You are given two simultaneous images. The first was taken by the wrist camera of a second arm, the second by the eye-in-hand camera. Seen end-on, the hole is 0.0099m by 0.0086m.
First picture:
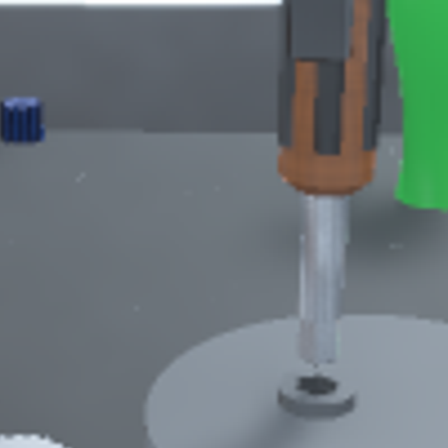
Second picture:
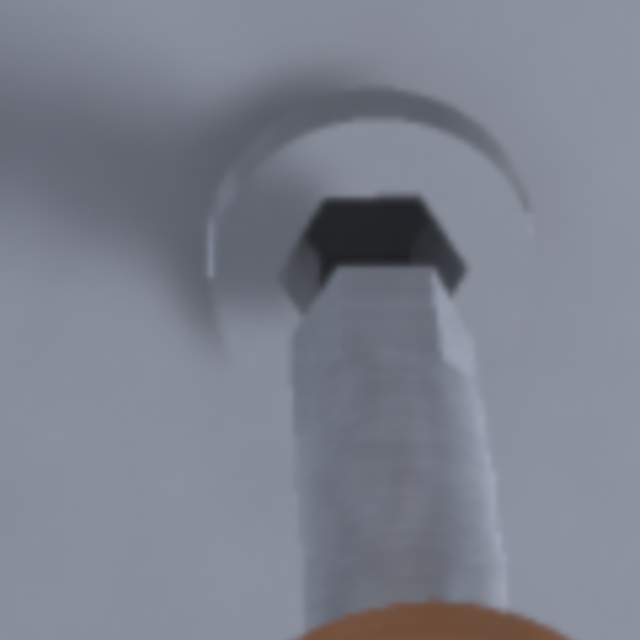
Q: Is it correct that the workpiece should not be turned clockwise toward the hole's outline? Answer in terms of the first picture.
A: Yes
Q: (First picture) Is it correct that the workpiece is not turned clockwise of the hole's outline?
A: No
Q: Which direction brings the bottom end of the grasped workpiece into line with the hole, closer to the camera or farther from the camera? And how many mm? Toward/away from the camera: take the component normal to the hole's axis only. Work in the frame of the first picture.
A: Closer, 0.1 mm
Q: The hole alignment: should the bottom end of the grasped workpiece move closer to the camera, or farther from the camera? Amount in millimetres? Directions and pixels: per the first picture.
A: Closer, 0.1 mm
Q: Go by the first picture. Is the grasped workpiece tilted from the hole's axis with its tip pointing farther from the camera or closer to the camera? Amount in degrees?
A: 0 degrees
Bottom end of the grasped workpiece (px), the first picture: (318, 356)
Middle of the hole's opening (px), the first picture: (317, 385)
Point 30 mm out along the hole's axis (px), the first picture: (322, 255)
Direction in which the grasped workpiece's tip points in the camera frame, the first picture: [-0.01, 0.95, 0.31]
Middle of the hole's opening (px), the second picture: (372, 274)
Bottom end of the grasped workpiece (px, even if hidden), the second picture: (380, 334)
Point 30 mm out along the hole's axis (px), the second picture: (403, 573)
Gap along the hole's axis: 6.7 mm
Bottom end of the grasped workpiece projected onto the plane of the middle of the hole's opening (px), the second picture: (374, 274)
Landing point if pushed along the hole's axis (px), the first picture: (317, 385)
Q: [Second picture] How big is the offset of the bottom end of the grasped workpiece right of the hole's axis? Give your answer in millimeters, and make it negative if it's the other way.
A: 0.1
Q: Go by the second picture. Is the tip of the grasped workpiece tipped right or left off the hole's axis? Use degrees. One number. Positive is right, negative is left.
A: 0
